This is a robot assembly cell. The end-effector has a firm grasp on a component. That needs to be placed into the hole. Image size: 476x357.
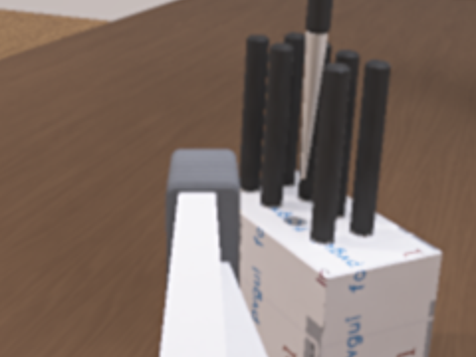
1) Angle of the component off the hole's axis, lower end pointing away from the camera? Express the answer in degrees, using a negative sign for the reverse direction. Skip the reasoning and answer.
+1.7
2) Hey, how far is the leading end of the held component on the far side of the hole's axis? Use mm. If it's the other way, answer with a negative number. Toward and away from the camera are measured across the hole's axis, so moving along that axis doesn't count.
+4
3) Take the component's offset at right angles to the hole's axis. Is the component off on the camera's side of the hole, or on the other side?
the other side
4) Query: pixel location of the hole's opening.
(295, 221)
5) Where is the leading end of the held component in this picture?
(302, 178)
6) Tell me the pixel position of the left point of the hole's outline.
(283, 220)
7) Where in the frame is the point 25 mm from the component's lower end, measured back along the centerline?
(310, 100)
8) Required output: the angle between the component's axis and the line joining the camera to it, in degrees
68.0
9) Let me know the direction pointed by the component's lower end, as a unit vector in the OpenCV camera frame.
[-0.06, 0.95, 0.30]
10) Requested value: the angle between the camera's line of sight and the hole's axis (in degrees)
66.8
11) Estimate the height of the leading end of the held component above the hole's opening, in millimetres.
13
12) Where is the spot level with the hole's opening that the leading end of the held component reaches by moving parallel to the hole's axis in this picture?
(299, 217)
